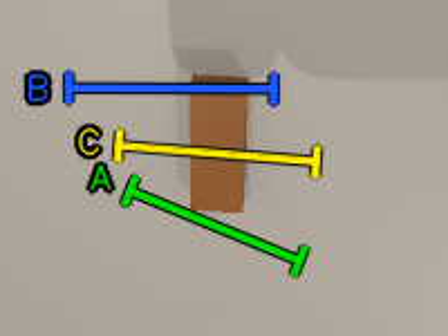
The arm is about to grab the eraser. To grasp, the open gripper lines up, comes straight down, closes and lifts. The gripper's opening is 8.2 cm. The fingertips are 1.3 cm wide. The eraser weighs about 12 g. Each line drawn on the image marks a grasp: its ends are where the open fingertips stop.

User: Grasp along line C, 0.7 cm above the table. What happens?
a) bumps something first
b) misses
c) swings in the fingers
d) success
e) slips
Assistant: d
